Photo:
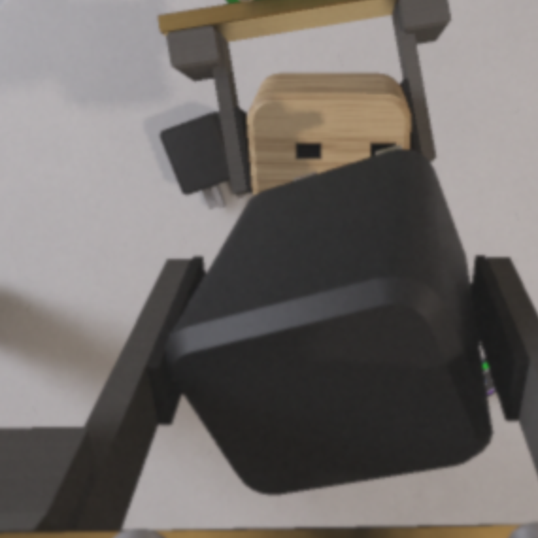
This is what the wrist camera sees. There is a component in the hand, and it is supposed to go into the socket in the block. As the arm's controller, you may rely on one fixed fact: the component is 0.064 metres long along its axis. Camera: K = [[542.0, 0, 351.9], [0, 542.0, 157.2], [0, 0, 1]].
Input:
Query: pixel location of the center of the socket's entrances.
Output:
x=345, y=180
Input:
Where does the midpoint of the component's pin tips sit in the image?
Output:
x=363, y=199
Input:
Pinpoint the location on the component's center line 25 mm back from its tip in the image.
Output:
x=352, y=256
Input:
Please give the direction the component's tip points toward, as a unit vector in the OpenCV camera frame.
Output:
[0.10, -0.41, 0.91]
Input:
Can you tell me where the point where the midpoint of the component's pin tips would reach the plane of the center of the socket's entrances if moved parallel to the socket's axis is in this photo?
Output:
x=359, y=157
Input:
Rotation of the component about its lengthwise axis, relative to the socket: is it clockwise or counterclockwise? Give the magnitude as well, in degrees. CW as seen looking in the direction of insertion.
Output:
22.0° counterclockwise
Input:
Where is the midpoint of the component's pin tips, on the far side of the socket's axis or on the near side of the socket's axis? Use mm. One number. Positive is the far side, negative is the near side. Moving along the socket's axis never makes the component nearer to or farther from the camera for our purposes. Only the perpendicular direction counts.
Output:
-7.4
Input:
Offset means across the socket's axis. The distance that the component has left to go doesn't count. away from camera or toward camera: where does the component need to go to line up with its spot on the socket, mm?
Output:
away from camera, 7.4 mm
